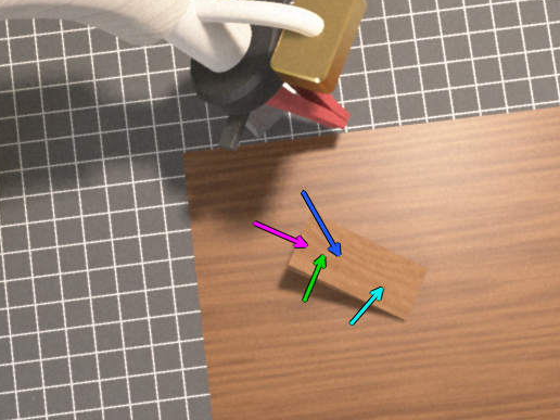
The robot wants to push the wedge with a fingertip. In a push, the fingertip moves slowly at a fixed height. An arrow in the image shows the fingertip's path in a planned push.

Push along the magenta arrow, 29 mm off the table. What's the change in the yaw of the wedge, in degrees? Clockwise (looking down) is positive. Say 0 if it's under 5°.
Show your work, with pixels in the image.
The push goes from [255, 223] to [305, 245].
In the image, it goes mostly right.
The center of mass is at [342, 260].
The push's line passes through the center of mass.
Pushing right, through the center of mass, slides it with almost no turn.
Answer: 0
